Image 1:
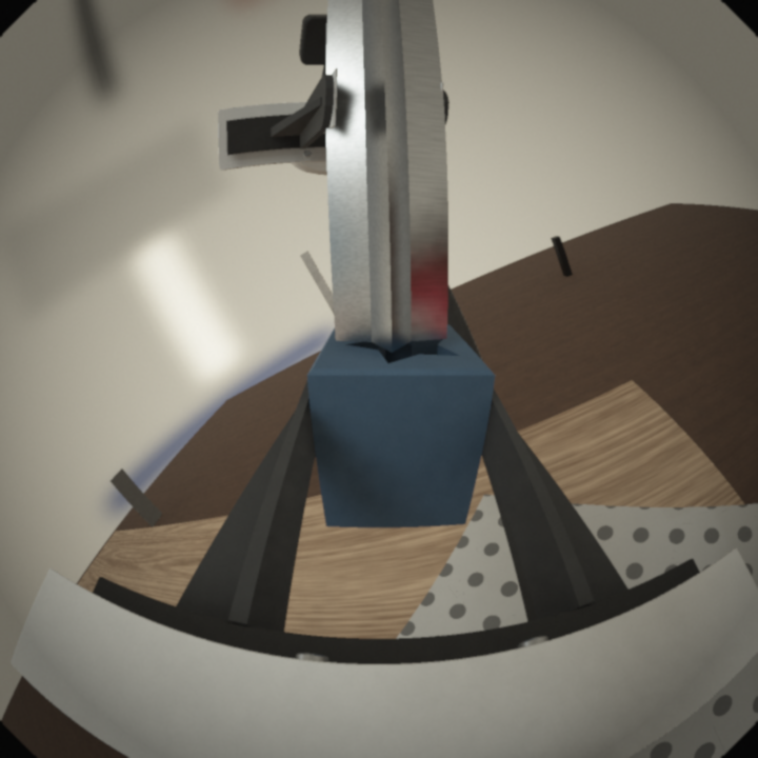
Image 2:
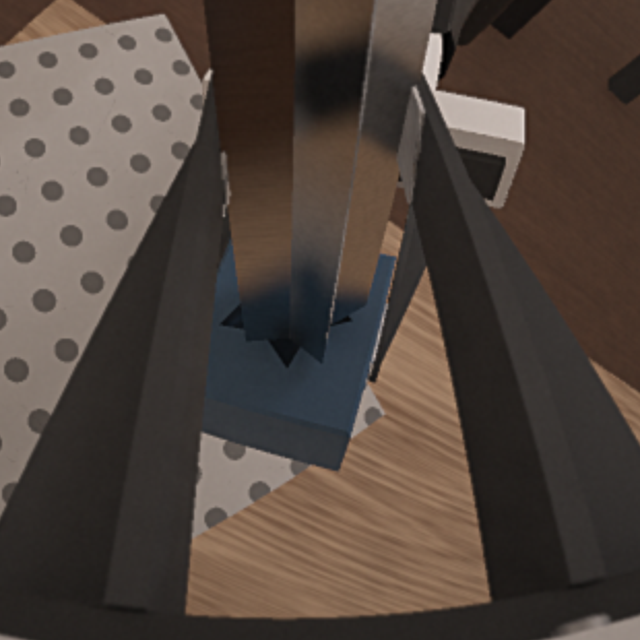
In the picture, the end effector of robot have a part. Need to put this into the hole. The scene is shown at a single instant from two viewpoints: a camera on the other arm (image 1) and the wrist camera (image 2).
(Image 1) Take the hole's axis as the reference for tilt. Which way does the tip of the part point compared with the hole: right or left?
Right
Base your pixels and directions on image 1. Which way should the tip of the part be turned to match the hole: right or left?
Left
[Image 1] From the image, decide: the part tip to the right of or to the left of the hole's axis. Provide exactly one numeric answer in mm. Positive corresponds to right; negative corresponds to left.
-5.4
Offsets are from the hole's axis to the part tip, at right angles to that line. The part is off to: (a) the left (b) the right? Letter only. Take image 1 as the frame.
a
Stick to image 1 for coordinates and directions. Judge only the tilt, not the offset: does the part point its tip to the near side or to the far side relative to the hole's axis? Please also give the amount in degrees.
Far side, 1°
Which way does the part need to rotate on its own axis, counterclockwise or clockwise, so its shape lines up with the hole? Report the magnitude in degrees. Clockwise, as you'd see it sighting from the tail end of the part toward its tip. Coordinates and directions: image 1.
Clockwise, 17°
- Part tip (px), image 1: (391, 334)
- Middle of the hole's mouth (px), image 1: (405, 344)
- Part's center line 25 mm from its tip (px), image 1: (389, 267)
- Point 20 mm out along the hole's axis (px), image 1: (406, 291)
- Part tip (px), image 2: (300, 306)
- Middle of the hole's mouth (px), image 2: (285, 303)
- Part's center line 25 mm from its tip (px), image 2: (302, 269)
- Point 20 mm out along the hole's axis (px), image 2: (283, 276)
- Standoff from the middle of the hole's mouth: 3.6 mm
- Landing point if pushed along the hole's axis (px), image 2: (300, 310)
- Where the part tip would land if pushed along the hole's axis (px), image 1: (390, 343)
